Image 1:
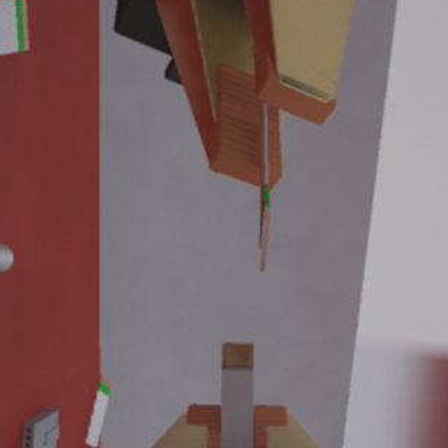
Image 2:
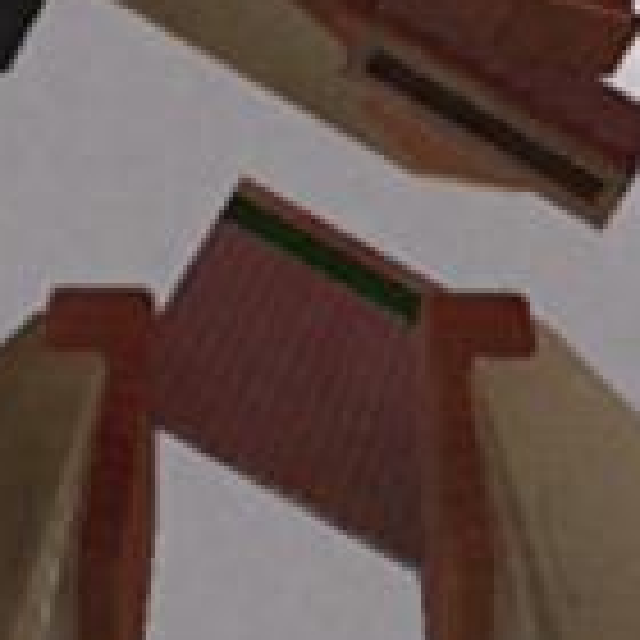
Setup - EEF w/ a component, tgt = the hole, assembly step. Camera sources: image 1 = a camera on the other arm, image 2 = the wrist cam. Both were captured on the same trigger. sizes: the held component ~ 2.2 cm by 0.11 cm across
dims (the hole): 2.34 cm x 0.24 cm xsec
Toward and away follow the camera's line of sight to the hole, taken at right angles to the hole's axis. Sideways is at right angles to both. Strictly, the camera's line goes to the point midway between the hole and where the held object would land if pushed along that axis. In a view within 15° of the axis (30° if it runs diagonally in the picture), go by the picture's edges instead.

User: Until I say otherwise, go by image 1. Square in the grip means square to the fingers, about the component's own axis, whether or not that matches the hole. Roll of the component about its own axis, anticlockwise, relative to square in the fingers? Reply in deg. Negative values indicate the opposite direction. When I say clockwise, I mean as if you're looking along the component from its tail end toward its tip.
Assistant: -26.9
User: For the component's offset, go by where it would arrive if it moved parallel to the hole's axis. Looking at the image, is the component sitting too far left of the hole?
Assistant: No
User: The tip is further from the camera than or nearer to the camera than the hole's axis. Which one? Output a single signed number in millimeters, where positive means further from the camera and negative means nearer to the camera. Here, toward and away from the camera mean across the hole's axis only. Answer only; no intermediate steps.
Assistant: -3.7
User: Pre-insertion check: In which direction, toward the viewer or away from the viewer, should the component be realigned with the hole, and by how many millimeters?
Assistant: Away from the viewer, 3.7 mm
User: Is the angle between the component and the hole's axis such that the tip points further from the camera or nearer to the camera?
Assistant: Nearer
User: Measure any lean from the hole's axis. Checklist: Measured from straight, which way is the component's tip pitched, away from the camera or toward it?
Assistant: The tip is pitched 3.0° toward the camera.
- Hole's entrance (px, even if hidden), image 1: [237, 364]
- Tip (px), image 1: [264, 248]
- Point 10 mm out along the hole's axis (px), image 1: [237, 321]
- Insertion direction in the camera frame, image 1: [-0.02, 0.93, -0.38]
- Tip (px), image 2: [361, 248]
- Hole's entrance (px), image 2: [484, 125]
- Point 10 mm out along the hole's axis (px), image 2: [468, 155]
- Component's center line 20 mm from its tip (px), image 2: [324, 338]
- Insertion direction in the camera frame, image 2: [0.24, -0.21, 0.95]
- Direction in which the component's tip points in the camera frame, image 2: [0.19, -0.23, 0.95]
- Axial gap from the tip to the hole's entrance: 26.5 mm
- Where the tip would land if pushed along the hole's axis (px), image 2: [415, 158]
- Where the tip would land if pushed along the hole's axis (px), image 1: [265, 358]
